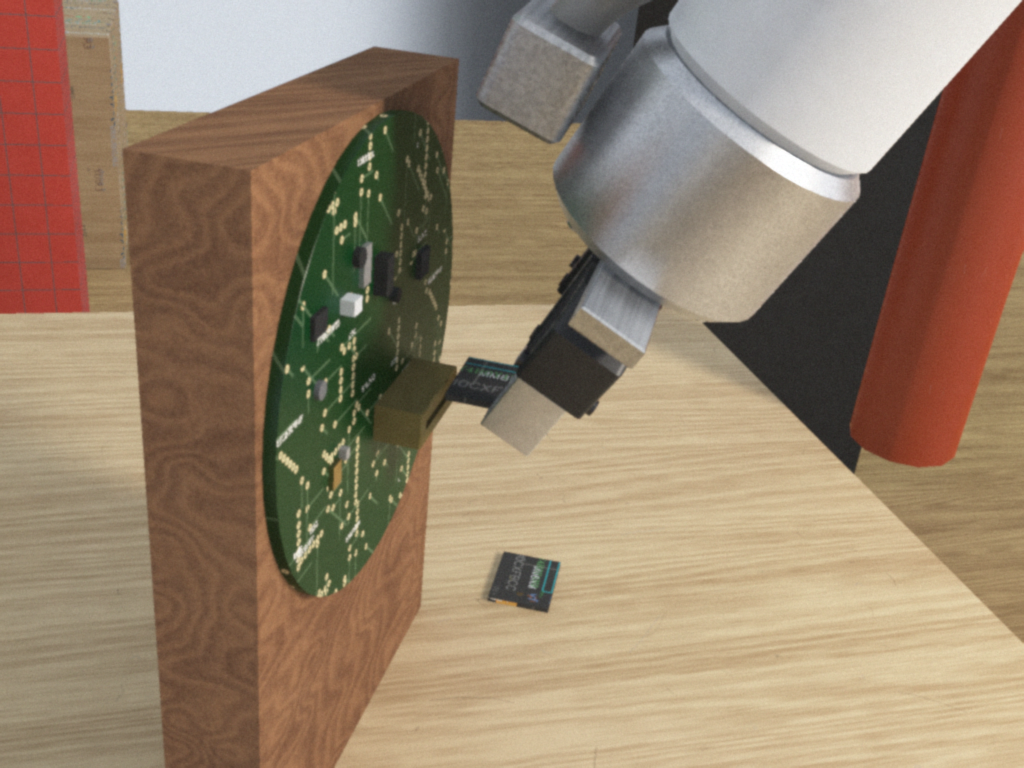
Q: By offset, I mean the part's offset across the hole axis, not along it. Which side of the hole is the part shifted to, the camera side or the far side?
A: The far side, 7 mm.
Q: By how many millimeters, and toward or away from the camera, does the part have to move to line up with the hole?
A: 7 mm toward the camera.
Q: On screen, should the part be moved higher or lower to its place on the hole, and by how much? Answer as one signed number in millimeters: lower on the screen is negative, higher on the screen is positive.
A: -9 mm
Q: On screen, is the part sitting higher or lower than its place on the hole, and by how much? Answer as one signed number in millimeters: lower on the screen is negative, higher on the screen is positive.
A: +9 mm
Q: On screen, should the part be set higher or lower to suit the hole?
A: lower
